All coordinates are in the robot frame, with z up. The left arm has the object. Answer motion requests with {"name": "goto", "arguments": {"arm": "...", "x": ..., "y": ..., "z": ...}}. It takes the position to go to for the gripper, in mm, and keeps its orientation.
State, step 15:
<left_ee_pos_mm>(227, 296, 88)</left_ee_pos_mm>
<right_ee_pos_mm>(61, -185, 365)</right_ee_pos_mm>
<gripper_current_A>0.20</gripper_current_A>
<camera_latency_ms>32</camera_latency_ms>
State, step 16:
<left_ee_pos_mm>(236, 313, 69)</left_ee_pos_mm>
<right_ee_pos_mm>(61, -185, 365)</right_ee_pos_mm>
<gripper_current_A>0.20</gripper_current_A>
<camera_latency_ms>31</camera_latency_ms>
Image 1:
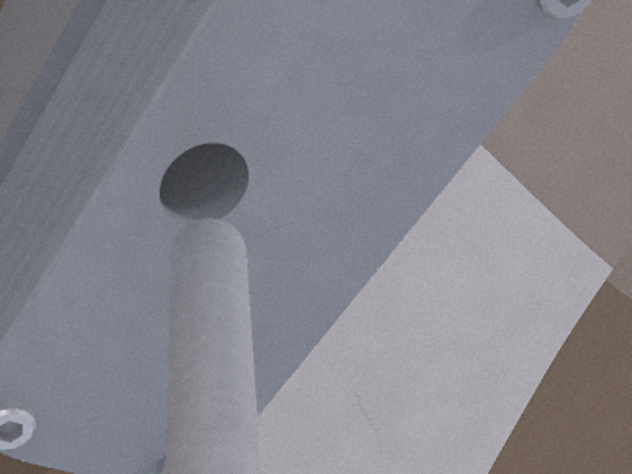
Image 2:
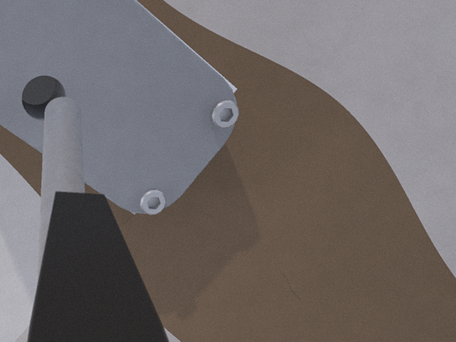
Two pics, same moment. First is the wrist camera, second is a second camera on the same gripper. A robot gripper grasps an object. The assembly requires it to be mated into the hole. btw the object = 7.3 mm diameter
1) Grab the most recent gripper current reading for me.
0.20 A

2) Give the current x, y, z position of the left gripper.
(236, 313, 69)

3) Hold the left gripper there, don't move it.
{"name": "goto", "arguments": {"arm": "left", "x": 236, "y": 313, "z": 69}}
